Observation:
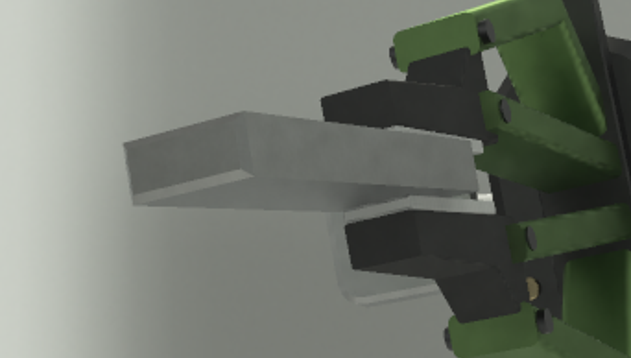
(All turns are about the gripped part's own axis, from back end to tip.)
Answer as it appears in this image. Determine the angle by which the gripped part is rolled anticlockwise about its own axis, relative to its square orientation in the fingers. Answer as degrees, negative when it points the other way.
-1
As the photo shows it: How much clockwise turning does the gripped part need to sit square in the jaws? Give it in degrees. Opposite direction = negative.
-1
